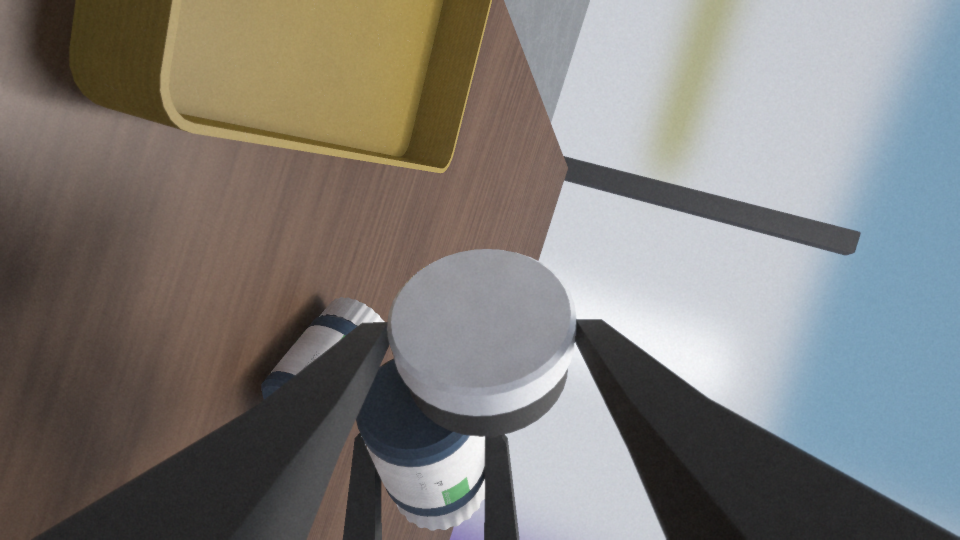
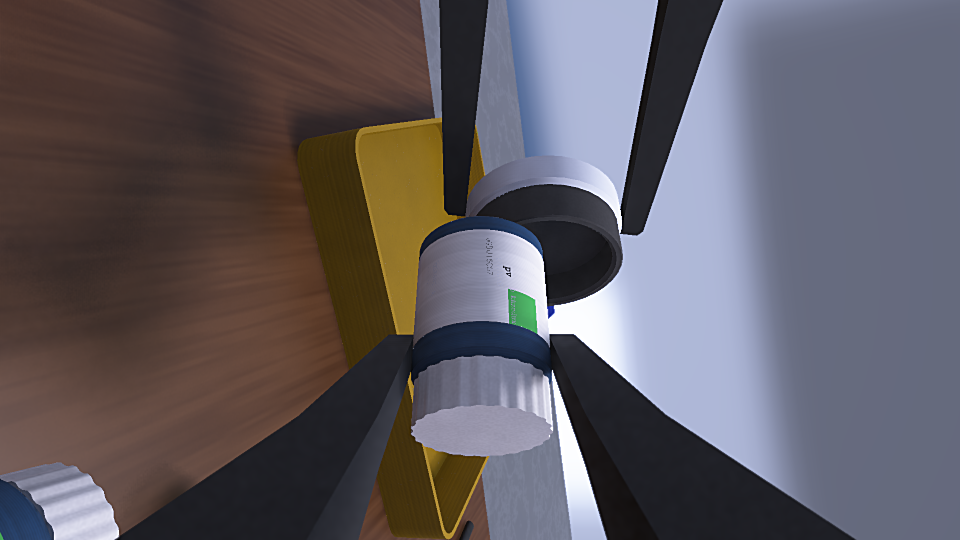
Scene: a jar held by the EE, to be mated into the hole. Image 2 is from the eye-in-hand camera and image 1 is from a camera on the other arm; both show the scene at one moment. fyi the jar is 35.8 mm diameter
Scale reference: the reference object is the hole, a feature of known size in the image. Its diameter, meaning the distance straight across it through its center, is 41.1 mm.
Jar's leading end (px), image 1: (415, 398)
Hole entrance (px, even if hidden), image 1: (486, 364)
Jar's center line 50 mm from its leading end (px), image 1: (438, 475)
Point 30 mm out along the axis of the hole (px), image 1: (493, 417)
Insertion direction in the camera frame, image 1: [-0.08, -0.70, -0.71]
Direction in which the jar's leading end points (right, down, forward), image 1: [-0.08, -0.69, -0.72]
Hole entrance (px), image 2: (545, 266)
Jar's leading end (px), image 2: (480, 251)
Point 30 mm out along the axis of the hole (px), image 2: (552, 352)
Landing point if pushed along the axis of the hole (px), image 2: (480, 244)
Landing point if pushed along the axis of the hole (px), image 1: (414, 393)

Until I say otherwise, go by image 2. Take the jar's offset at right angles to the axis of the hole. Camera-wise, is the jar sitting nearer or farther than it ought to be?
nearer

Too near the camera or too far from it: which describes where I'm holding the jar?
Too near the camera.

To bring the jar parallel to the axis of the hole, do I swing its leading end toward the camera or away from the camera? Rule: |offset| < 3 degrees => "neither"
neither
